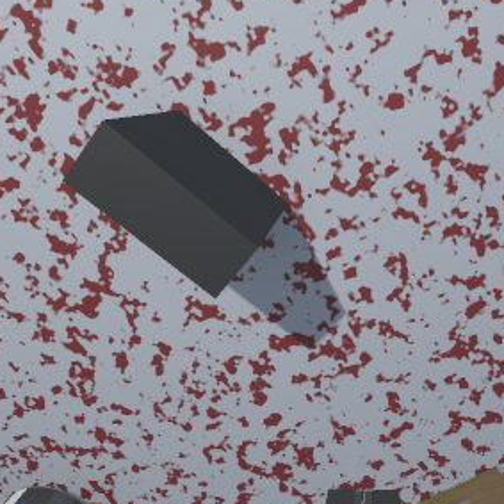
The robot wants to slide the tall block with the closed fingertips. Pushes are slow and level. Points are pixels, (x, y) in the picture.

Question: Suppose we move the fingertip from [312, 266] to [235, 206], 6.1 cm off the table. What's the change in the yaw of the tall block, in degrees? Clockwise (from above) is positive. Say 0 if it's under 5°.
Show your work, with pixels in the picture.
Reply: In the picture, it goes mostly left.
The center of mass is at [195, 194]. Projected to the push's height, it's at [185, 200].
The push's line passes above the center of mass.
Pushing left, above the center of mass, turns it counterclockwise.
Answer: -17
